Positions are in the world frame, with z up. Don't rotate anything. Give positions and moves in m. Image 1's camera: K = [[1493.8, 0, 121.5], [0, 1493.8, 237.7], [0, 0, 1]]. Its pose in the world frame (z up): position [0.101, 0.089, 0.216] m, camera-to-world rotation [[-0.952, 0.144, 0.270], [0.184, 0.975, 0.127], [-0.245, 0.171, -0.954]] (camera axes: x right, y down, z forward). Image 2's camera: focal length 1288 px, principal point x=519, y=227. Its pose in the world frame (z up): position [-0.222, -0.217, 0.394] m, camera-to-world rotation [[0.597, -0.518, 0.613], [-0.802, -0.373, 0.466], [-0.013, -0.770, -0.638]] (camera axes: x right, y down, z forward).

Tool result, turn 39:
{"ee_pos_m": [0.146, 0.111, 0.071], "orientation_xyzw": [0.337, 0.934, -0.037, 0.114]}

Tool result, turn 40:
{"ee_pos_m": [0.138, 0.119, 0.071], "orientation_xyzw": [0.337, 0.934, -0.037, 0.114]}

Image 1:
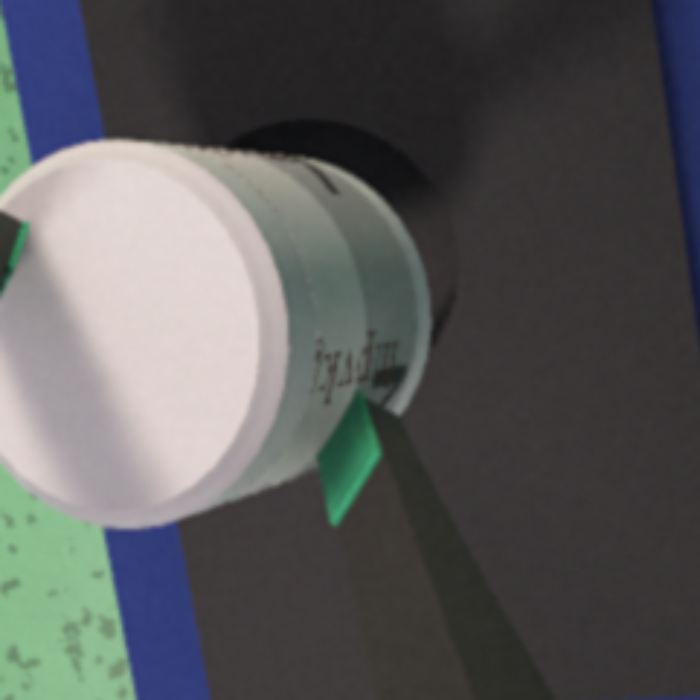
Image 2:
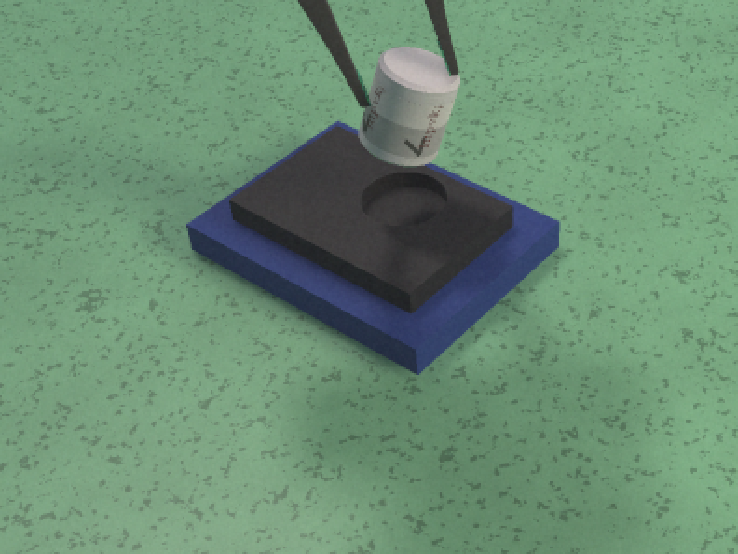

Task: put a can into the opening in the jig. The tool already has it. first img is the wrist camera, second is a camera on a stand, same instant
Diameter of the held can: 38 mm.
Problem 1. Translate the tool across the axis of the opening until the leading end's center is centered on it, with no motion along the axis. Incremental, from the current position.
[0.001, 0.000, 0.000]
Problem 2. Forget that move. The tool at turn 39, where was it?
[0.146, 0.111, 0.071]
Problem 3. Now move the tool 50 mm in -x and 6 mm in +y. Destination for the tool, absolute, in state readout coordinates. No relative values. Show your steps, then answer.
Now at [0.138, 0.119, 0.071]
Move by [-0.050, 0.006, 0.000]
x: 0.138 - 0.050 = 0.088
y: 0.119 + 0.006 = 0.125
z: 0.071 + 0.000 = 0.071
Answer: [0.088, 0.125, 0.071]
